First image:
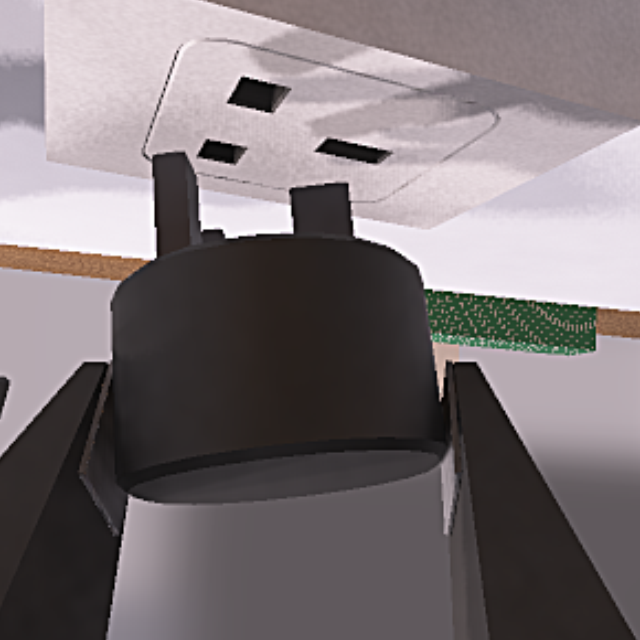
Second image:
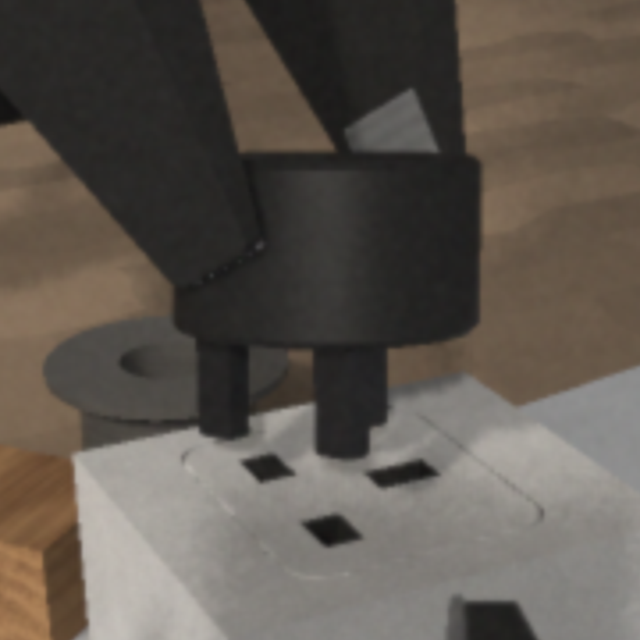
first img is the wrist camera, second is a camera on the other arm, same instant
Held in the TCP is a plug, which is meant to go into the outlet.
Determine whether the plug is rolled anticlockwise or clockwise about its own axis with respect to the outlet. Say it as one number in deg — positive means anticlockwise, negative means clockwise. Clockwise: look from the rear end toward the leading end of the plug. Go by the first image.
23.2
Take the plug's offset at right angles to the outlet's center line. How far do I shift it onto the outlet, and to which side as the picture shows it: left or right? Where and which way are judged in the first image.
4.8 mm to the right
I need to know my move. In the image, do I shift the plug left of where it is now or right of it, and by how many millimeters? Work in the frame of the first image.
Right of it, 4.8 mm
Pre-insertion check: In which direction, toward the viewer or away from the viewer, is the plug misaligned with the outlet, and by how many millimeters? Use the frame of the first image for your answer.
Toward the viewer, 1.3 mm
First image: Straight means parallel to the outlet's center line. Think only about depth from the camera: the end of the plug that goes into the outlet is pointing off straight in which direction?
Away from the camera
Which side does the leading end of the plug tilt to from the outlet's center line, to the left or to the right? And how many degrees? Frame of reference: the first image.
9.1 deg left
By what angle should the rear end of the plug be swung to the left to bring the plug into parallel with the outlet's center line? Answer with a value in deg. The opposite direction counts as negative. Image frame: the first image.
9.1
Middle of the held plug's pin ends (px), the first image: (265, 195)
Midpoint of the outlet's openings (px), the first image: (304, 141)
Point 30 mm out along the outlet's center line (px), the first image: (288, 351)
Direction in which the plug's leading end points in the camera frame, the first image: [-0.12, -0.95, 0.28]
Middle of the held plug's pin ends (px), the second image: (325, 435)
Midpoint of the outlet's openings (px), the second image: (356, 484)
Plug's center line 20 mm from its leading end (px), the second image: (324, 295)
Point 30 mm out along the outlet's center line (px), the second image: (357, 290)
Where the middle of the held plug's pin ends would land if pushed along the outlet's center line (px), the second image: (326, 491)
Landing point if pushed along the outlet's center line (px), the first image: (270, 133)
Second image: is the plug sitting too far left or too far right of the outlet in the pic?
too far left
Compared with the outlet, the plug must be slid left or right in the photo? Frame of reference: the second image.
Right
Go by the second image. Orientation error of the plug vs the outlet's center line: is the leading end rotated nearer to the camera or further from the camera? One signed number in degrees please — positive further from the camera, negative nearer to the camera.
-14.0
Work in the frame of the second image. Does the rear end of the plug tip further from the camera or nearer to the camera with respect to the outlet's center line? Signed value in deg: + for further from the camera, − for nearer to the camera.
14.0
